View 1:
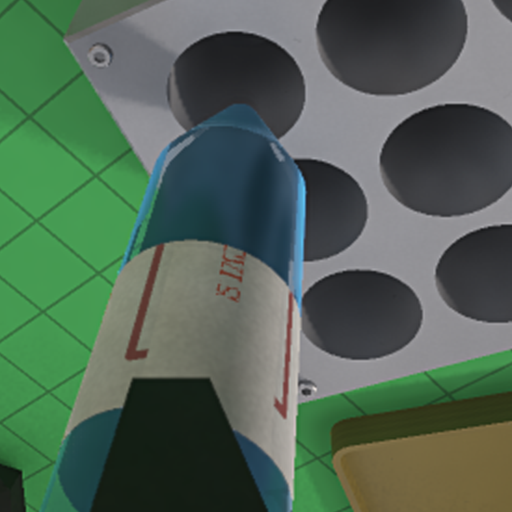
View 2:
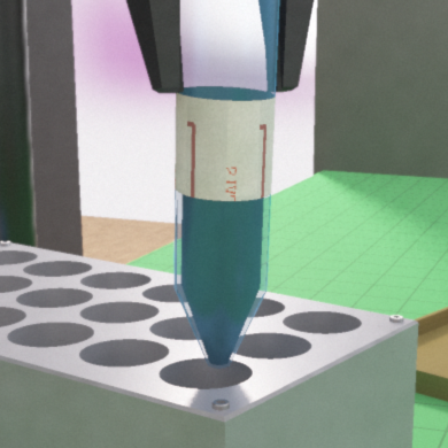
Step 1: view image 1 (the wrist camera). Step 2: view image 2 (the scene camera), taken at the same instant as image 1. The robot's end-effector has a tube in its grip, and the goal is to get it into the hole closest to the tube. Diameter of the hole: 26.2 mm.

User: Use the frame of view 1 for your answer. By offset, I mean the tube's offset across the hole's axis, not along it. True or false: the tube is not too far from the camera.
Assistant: False
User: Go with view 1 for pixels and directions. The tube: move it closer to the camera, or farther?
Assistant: Closer
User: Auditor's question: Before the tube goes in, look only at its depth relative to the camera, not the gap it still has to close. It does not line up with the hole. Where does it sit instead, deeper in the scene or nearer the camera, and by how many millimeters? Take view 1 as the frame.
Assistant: Deeper in the scene, 4.4 mm
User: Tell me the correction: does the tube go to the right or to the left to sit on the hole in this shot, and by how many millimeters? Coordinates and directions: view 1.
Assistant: To the left, 1.2 millimeters
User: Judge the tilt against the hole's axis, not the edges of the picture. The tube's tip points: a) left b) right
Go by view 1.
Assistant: b
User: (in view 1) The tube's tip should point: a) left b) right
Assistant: a
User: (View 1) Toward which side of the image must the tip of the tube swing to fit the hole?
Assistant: Left
